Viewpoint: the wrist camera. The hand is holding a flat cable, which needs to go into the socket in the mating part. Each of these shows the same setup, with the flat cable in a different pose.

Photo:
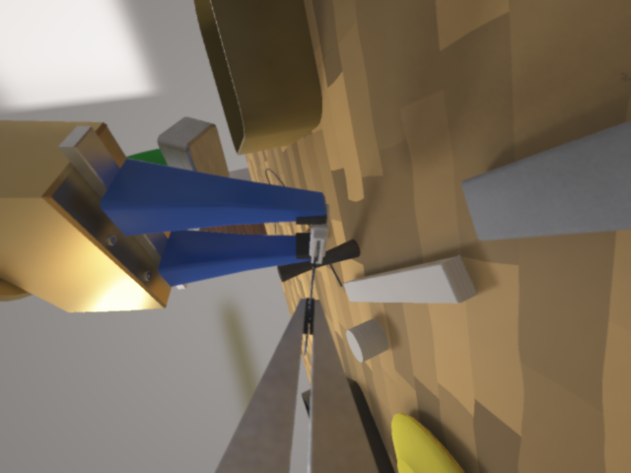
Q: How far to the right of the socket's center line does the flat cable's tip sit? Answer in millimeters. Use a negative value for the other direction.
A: -1
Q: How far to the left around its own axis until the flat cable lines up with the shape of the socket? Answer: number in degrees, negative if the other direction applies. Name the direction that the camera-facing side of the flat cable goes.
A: 1
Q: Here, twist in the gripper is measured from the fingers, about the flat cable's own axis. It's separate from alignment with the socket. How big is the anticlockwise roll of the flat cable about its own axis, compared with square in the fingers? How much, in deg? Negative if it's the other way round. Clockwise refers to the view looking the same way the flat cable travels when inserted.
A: -1
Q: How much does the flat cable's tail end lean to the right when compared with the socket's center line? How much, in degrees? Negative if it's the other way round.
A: -1
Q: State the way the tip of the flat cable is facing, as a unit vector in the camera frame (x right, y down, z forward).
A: [0.09, -0.82, 0.57]

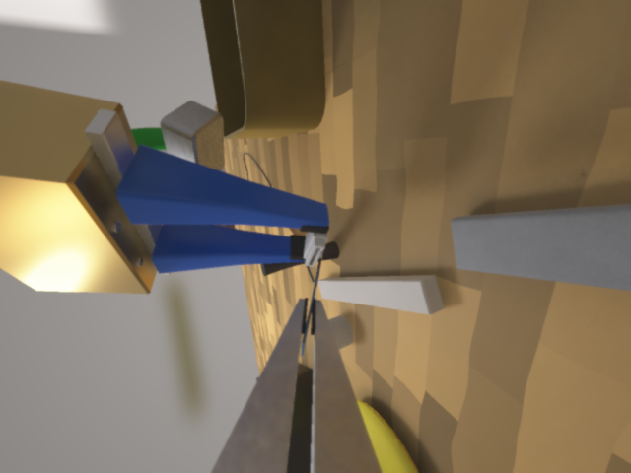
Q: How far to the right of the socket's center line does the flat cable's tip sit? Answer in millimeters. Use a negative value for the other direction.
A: 4
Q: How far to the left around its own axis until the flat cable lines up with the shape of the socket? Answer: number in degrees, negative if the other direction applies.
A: -12
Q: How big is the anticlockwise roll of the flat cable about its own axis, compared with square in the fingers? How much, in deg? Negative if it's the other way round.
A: 0
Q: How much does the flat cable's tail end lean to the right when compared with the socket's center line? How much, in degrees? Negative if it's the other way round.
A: -6
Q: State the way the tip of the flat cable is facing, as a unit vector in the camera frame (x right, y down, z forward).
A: [0.18, -0.76, 0.62]

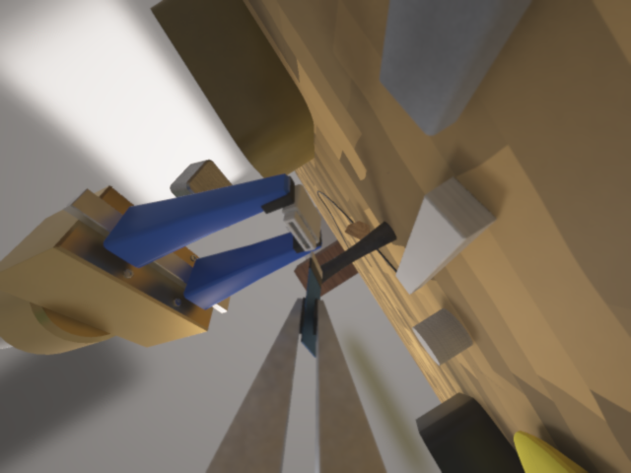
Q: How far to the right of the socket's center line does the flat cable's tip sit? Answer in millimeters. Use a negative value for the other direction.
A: 10
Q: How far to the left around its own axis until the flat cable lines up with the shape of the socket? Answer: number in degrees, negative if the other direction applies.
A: 8
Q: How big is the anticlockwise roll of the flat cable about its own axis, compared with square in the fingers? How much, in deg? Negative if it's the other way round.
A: 19
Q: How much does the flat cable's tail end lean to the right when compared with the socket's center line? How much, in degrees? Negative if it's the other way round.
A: 0
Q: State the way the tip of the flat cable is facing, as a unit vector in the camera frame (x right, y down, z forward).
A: [0.08, -0.75, 0.66]

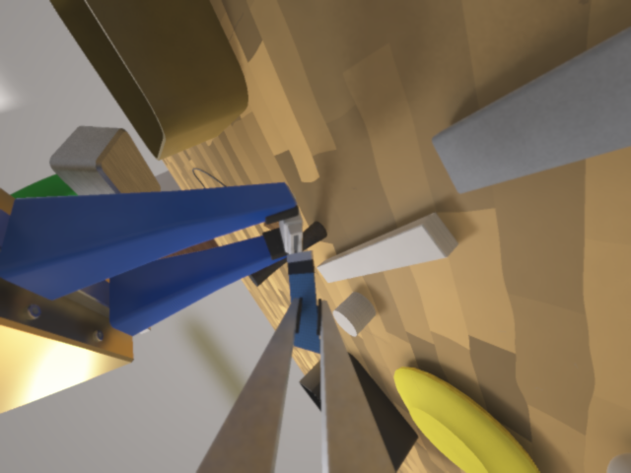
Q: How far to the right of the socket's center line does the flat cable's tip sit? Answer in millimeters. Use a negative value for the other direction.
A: 1
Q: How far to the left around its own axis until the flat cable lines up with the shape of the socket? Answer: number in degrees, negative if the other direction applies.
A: 31
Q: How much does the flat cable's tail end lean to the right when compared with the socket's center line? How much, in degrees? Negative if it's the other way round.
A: -11
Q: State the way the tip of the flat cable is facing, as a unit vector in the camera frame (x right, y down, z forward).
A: [-0.09, -0.99, 0.13]

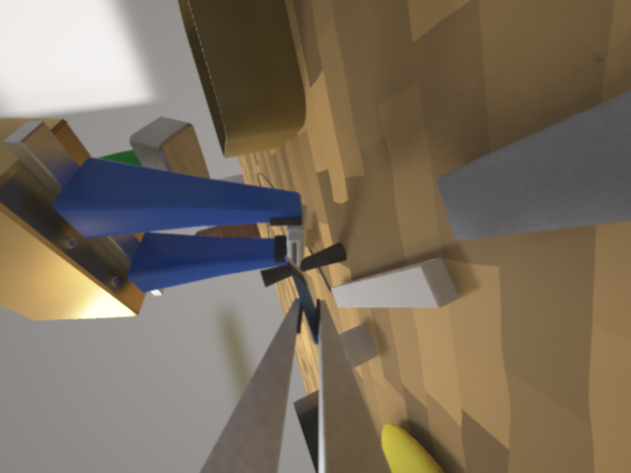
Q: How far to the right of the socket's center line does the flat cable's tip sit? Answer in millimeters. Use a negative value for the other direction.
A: 0
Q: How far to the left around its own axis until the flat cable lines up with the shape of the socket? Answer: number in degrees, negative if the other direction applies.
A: -25
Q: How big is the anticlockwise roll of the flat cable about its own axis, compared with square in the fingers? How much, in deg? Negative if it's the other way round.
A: 25
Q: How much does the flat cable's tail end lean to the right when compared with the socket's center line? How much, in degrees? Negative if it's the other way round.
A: 23
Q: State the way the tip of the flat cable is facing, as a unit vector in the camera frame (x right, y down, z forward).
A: [-0.33, -0.72, 0.61]

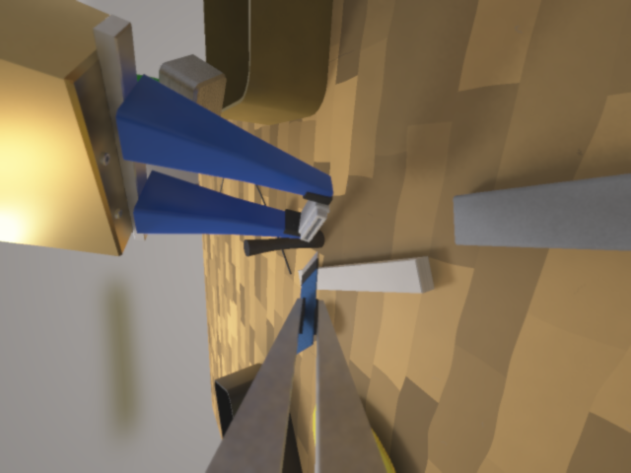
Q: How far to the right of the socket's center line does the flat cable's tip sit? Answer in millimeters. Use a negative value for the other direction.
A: 0
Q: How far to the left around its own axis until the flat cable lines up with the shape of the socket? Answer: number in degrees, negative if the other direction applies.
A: 0
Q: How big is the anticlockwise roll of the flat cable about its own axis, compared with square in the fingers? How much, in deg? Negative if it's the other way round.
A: -21
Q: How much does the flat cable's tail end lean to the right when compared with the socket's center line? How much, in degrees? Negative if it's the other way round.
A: 0
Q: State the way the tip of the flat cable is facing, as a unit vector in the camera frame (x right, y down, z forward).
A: [0.06, -0.78, 0.62]

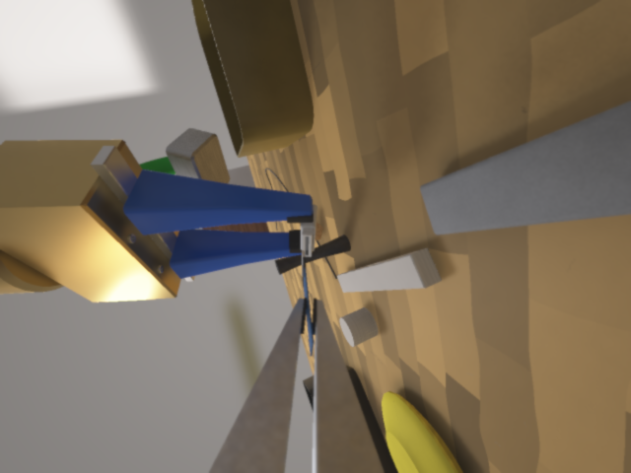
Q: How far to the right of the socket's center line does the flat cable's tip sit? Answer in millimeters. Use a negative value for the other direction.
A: -1
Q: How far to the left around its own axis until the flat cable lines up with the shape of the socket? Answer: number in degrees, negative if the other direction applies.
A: 1
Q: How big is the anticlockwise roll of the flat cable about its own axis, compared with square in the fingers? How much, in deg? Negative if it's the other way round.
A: 0
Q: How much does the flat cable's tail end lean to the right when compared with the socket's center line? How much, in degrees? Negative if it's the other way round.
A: 10
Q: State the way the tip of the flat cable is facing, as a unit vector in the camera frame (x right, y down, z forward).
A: [-0.12, -0.77, 0.62]

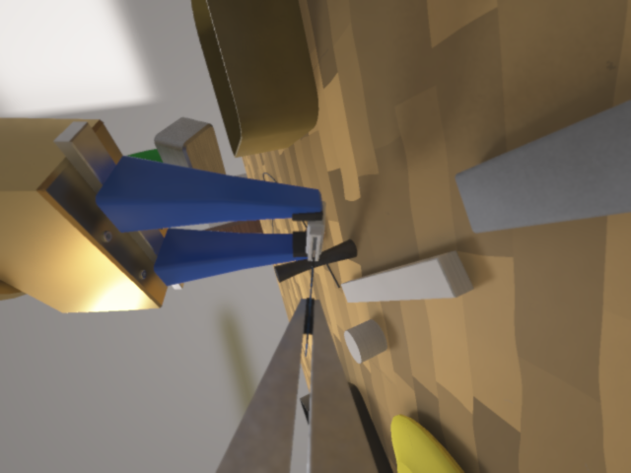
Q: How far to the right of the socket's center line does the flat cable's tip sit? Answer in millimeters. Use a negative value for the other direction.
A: 0
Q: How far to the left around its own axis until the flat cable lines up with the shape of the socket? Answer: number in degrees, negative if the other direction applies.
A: 0
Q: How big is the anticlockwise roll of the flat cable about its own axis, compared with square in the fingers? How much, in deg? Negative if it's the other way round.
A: 0
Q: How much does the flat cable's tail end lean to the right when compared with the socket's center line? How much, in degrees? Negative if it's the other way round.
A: 0
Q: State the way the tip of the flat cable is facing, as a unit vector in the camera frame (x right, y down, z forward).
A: [0.06, -0.78, 0.62]
